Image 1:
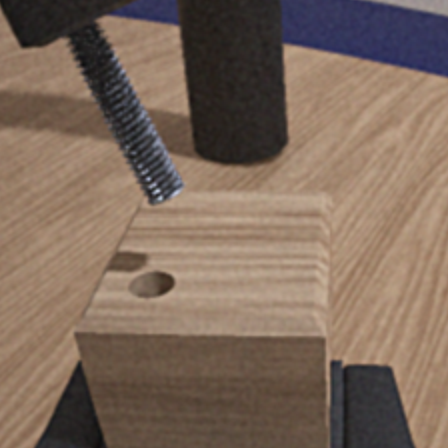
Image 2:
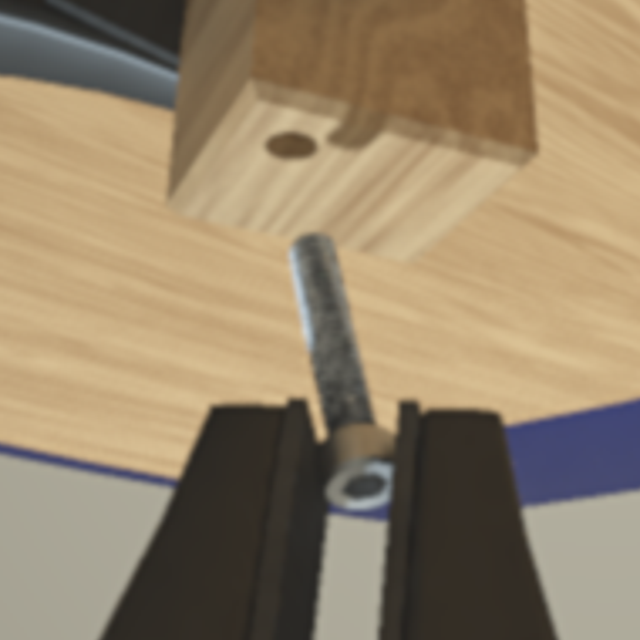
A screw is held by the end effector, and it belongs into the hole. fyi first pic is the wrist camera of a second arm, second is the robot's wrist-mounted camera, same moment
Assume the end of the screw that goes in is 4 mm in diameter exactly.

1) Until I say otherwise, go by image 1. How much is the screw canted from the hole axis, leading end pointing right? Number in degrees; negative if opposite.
20
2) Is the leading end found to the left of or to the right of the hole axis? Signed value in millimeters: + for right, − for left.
3
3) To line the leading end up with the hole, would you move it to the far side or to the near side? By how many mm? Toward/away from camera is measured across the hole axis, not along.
2 mm to the near side
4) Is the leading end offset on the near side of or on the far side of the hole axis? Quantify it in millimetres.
2 mm to the far side
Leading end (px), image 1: (167, 194)
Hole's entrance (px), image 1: (151, 284)
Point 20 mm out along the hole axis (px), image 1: (122, 82)
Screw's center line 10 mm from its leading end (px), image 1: (117, 101)
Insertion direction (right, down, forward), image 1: [-0.03, 0.84, 0.54]
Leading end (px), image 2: (312, 248)
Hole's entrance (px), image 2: (291, 146)
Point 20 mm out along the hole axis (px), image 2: (286, 370)
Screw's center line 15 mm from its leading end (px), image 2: (341, 385)
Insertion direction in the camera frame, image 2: [-0.10, -0.88, 0.47]
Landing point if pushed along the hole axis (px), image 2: (313, 164)
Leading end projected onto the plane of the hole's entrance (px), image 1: (177, 268)
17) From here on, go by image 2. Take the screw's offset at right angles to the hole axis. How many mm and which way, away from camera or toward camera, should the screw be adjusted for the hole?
3 mm toward the camera.
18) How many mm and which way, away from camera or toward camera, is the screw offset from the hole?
3 mm away from the camera.
